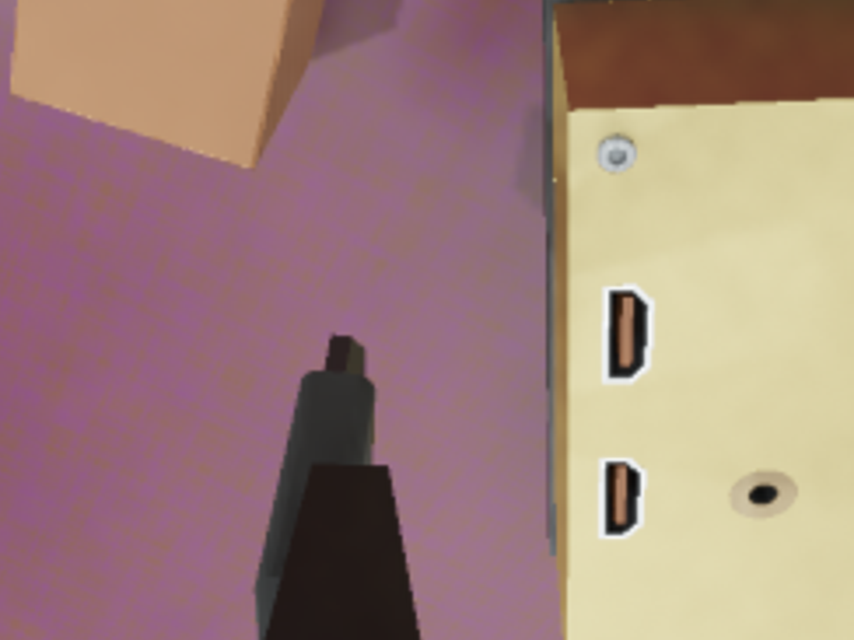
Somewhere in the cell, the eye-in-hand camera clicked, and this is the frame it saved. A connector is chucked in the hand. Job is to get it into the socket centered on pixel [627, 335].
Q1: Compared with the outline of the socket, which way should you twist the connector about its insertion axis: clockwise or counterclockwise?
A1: Twist it counterclockwise.

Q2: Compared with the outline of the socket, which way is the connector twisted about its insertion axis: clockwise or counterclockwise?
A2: It's twisted clockwise.

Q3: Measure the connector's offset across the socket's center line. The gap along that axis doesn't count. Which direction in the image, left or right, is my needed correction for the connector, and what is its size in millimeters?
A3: Right, 36 mm

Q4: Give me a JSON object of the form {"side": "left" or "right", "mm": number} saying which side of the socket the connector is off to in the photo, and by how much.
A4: {"side": "left", "mm": 36}

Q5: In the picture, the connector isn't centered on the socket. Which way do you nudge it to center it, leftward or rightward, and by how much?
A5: Rightward, 36 mm

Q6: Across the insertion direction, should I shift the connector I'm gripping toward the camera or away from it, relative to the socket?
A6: I should shift it toward the camera.

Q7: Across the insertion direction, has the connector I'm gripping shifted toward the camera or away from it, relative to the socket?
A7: It has shifted away from the camera.

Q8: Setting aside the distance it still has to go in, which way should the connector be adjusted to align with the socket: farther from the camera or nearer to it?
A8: Nearer

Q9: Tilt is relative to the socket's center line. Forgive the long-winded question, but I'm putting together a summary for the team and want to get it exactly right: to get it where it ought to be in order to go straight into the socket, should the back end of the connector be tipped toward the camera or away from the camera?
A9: Toward

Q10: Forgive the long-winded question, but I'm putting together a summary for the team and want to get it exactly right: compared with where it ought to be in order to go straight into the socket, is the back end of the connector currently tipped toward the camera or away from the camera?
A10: Away

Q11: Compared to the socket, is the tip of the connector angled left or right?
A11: Right.
